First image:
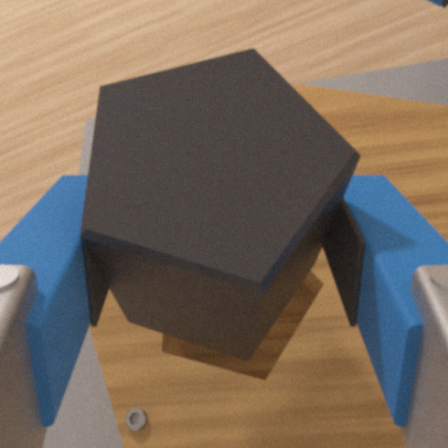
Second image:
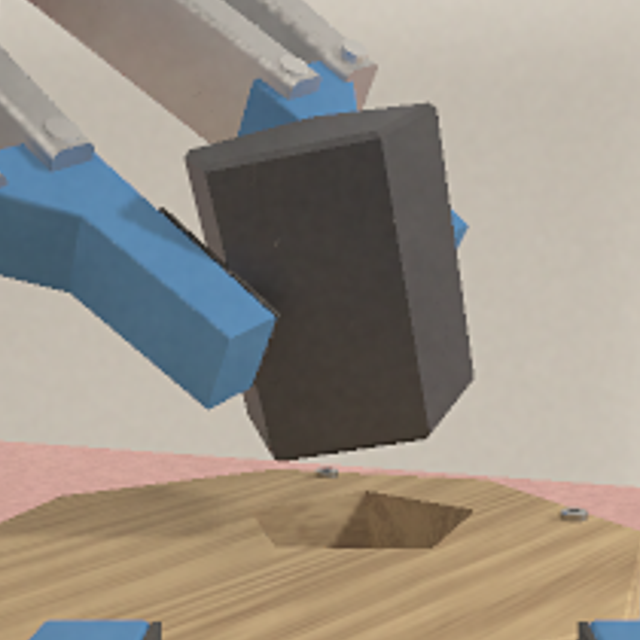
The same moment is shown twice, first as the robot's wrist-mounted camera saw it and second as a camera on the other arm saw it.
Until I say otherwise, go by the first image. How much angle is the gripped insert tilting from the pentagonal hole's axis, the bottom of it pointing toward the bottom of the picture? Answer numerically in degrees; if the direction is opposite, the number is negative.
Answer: -2
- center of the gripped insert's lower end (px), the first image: (214, 264)
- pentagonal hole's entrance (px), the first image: (233, 292)
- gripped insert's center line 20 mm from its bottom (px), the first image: (213, 220)
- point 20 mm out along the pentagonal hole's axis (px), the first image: (209, 258)
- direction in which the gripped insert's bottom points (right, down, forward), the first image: [0.00, 0.48, 0.88]
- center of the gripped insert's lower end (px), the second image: (358, 415)
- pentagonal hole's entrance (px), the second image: (360, 519)
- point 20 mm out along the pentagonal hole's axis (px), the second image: (358, 392)
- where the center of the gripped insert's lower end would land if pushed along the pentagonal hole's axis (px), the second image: (360, 519)
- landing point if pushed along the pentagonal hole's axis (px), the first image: (233, 292)
